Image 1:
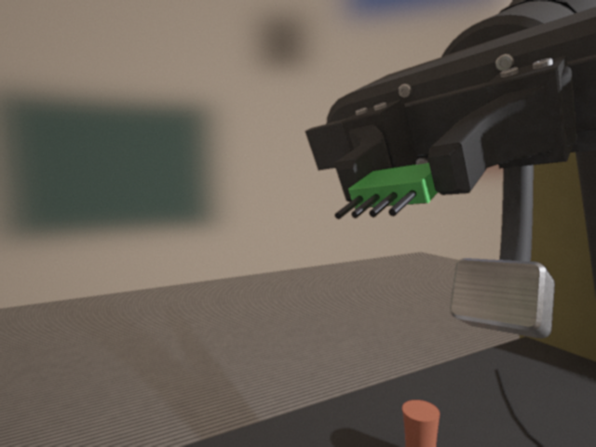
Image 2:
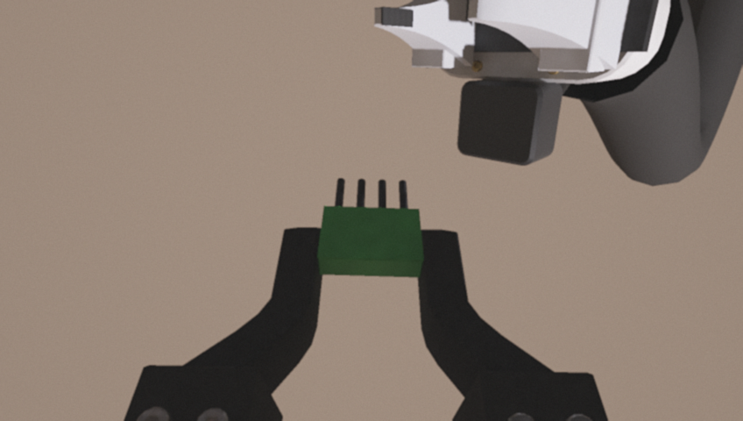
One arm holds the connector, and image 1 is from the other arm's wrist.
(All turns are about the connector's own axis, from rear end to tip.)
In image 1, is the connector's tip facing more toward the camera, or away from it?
toward
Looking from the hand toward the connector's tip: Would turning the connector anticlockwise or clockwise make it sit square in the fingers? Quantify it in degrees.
1° anticlockwise
